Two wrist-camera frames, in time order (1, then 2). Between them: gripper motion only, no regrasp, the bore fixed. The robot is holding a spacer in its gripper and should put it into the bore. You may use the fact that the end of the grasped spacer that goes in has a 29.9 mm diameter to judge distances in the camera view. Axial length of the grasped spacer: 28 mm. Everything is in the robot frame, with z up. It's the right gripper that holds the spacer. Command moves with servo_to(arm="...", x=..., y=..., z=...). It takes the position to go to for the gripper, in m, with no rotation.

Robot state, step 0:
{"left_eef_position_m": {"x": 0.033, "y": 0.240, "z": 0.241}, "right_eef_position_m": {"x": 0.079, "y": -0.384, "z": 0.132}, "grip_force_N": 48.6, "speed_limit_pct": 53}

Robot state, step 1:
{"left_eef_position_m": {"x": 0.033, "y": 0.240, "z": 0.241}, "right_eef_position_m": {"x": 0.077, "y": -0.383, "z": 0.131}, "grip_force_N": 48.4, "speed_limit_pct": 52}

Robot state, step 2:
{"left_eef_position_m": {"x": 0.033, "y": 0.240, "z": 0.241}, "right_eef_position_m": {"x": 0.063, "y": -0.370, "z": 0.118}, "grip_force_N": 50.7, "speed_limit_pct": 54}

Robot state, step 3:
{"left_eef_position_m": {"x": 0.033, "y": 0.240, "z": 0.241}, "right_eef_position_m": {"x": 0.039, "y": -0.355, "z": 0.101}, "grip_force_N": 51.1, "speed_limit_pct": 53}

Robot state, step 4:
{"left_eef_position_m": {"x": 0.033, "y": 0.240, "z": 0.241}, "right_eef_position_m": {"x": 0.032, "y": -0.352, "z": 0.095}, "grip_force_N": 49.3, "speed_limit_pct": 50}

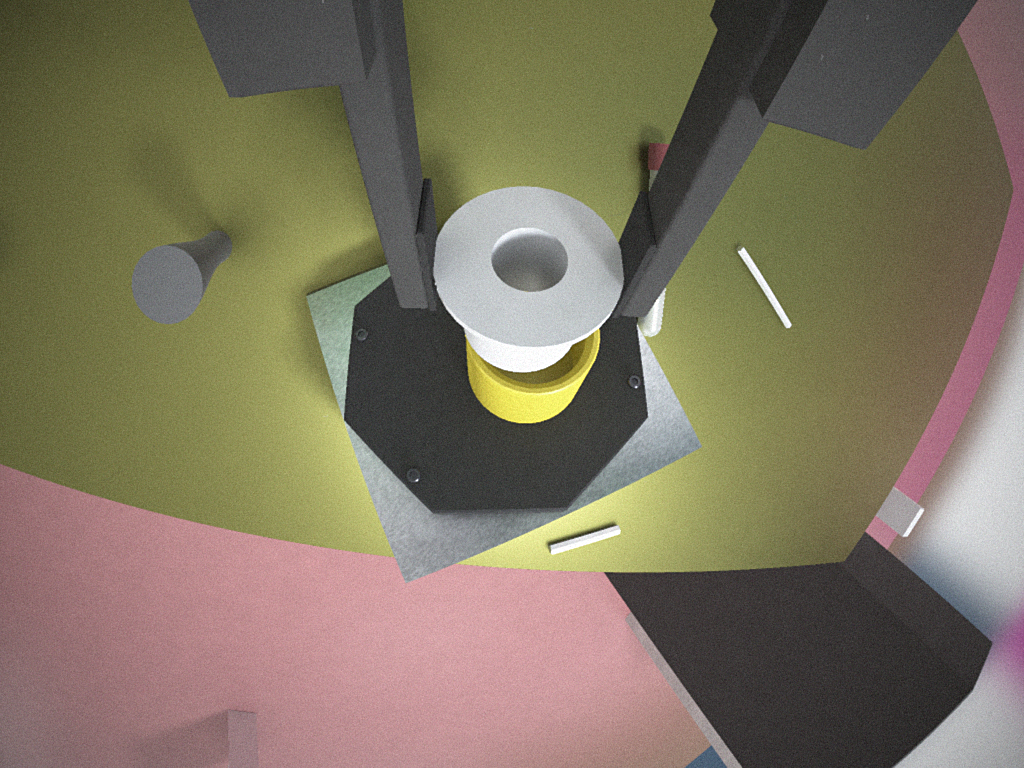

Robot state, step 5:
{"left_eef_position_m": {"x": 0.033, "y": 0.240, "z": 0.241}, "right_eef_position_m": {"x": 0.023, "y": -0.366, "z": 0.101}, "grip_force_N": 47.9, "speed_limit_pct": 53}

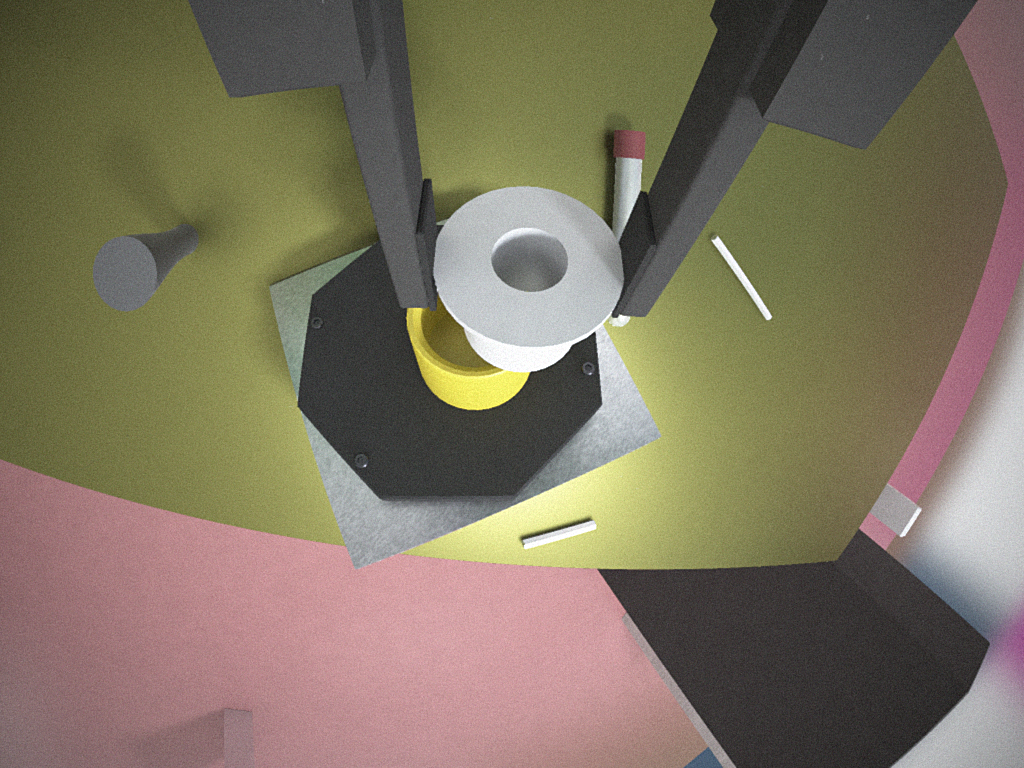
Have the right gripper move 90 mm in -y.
servo_to(arm="right", x=0.023, y=-0.456, z=0.101)
